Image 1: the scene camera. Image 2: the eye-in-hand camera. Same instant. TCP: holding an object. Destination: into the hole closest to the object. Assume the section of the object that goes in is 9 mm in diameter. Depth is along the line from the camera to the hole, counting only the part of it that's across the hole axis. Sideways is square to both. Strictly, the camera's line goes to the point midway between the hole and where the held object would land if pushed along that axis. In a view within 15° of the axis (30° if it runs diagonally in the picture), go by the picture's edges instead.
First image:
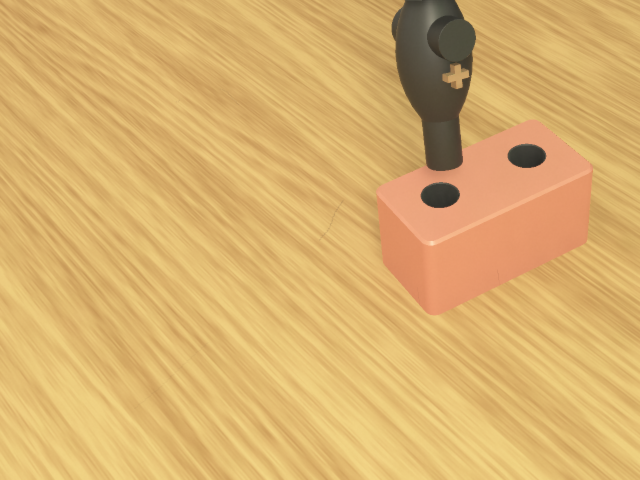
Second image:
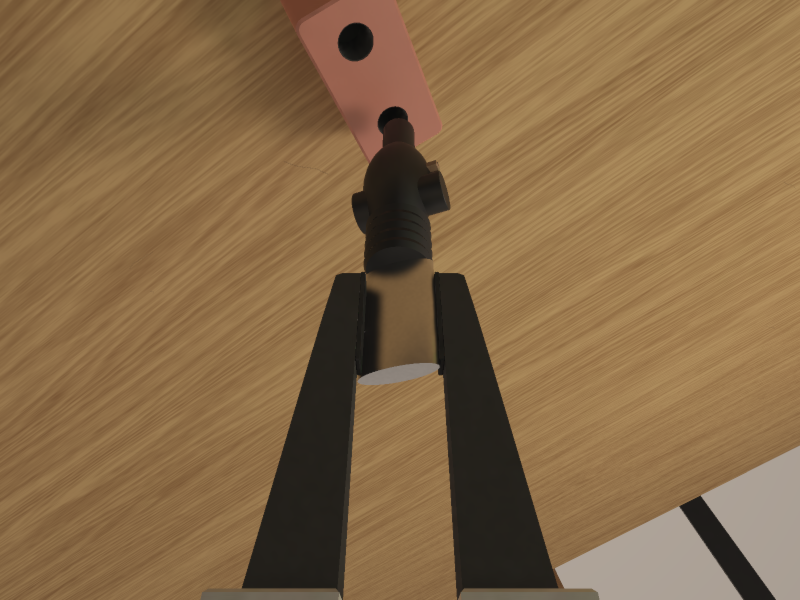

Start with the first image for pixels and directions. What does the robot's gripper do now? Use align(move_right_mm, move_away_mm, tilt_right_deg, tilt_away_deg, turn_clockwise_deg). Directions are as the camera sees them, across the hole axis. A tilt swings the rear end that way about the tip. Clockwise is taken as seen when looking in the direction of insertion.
align(-1.5, -1.3, 3, -18, 0)

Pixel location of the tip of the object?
(444, 164)

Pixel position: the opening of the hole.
(440, 195)

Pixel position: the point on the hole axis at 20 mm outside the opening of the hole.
(437, 132)

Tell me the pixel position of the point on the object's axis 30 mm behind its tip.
(432, 45)

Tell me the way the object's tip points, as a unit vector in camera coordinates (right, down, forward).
[0.14, 0.90, 0.42]

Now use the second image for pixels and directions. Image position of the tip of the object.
(398, 131)

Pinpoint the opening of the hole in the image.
(392, 121)

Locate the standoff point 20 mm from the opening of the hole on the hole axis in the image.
(414, 156)

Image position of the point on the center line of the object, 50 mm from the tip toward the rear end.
(398, 250)

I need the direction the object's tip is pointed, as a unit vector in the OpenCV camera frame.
[0.00, -0.75, 0.66]

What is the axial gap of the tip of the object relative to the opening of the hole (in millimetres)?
8.8 mm

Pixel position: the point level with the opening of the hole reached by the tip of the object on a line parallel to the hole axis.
(389, 117)

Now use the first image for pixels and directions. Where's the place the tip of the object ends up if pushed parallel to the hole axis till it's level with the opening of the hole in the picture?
(445, 191)
